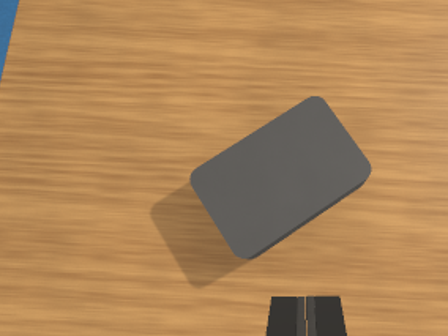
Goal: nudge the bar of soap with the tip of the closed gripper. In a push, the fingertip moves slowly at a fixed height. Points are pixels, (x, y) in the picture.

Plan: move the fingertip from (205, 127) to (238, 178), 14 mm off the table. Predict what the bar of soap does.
It slides, and turns counterclockwise by about 25° (seen from above).
